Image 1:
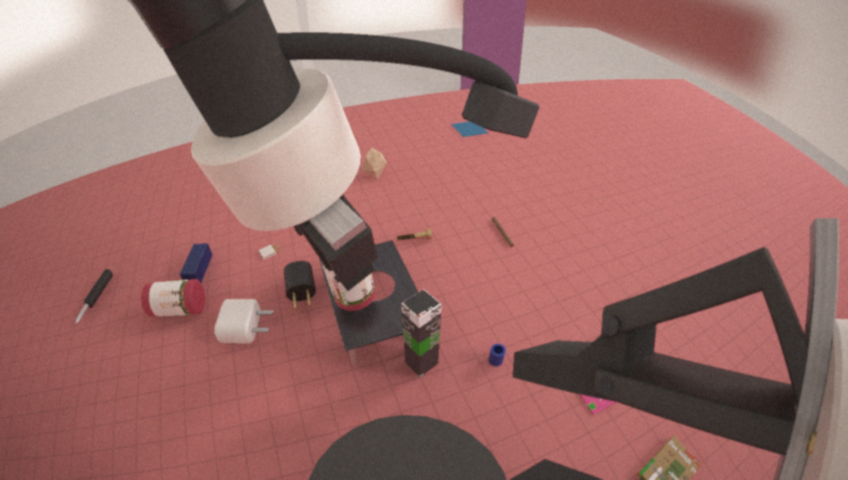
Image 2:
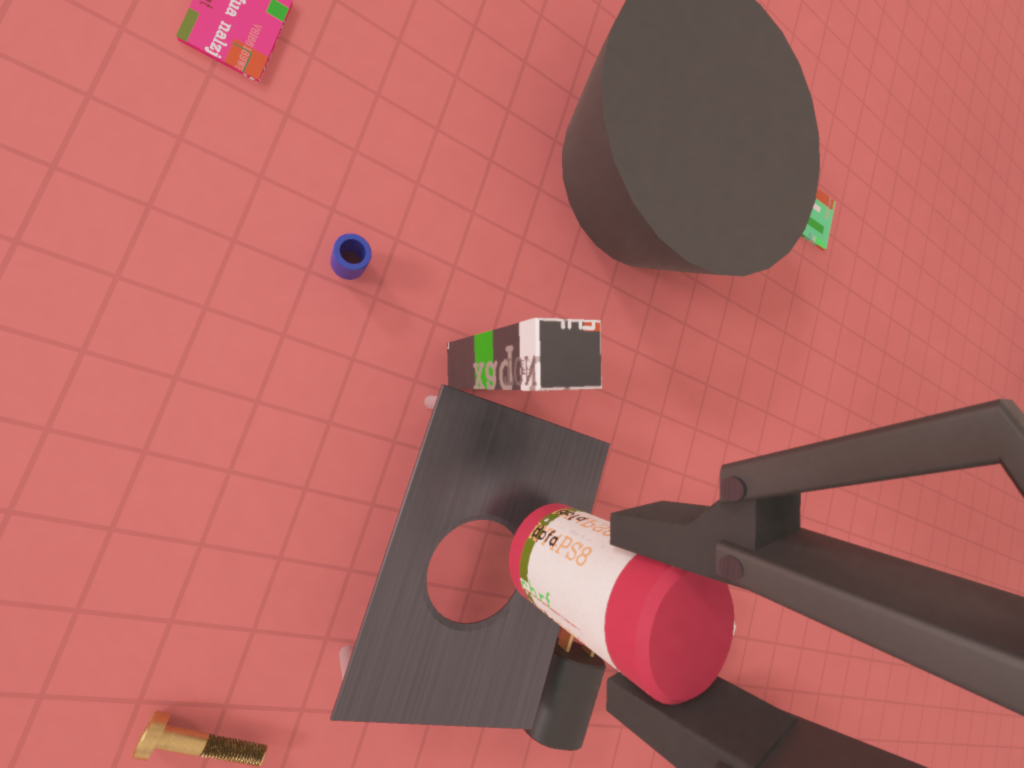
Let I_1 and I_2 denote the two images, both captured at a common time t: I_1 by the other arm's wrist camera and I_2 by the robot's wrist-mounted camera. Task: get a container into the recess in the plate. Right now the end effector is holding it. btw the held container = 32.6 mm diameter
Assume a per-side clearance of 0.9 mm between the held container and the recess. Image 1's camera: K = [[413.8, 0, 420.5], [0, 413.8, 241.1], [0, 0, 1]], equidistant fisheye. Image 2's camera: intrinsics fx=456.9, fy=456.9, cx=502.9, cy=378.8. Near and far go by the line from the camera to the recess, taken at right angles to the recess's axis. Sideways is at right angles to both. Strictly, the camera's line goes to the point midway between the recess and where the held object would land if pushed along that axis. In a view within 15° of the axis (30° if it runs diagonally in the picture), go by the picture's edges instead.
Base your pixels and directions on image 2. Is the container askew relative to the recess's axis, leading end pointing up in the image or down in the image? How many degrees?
down, 3 deg
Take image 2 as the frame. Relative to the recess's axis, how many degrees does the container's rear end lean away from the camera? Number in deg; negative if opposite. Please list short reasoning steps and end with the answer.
If it were straight, the container would be seen about 35° from end-on
It's seen about 39° from end-on
Its rear end leans 39 - 35 = 4° away from the camera, so its leading end points toward the camera
Final answer: 4
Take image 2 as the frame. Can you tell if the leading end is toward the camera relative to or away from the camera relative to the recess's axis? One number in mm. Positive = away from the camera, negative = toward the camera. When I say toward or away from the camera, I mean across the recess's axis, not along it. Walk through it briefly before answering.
Image 2: leading end at (547, 550), recess at (477, 572)
Image 1: leading end at (355, 295), recess at (374, 284)
Let g be the gap along the axis, d the offset away from image 2's camera, and s the offset downward in image 2
s ≈ -19.9 mm
In image 2 it looks 12.3 mm out along the axis: 0.5 g + 0.86 d + 0.1 s = 12.3
In image 1 it looks -6.6 mm out along the axis: 0.68 g + 0.16 d + 0.71 s = -6.6
Solving: g = 8.3 mm, d = 11.8 mm
Final answer: 11.8
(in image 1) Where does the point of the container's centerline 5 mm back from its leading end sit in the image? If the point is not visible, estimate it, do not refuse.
(354, 291)
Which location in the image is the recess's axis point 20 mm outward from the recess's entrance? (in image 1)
(372, 267)
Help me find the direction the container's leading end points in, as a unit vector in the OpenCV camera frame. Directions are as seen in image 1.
[0.07, 0.71, 0.70]
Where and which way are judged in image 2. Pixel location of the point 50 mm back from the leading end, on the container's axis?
(664, 616)
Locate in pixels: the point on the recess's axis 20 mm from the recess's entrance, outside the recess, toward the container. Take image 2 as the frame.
(501, 598)
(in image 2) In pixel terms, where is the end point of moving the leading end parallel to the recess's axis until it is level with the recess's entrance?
(536, 543)
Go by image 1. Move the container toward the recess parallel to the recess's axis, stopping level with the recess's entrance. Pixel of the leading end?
(356, 302)
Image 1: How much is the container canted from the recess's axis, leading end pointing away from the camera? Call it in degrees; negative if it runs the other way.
2
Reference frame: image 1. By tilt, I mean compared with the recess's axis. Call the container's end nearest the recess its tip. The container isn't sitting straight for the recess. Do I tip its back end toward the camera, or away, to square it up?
Away
